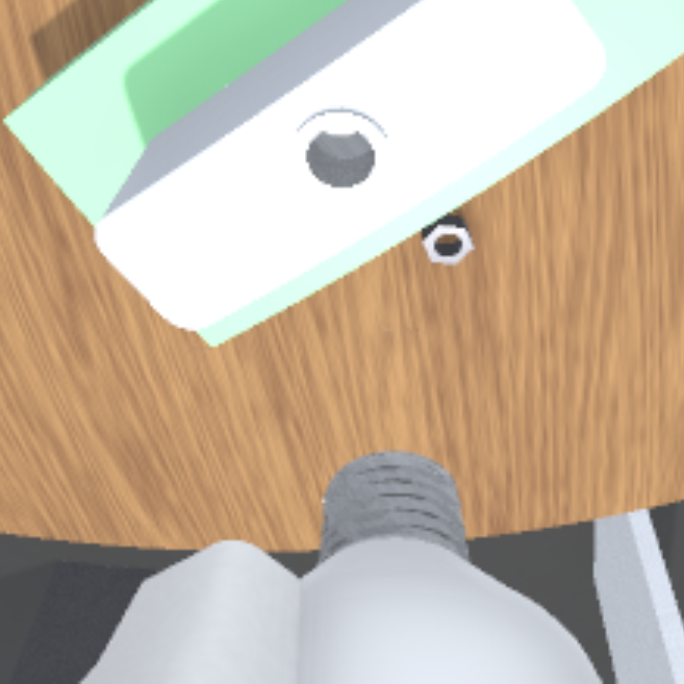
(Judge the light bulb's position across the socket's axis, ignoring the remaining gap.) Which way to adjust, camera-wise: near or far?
Far.
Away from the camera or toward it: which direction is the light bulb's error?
Toward the camera.
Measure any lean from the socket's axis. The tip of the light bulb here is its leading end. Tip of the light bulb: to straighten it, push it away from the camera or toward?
Toward
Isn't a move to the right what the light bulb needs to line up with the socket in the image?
No
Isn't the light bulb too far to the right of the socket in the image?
Yes
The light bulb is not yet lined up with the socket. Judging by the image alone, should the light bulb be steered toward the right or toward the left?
Toward the left
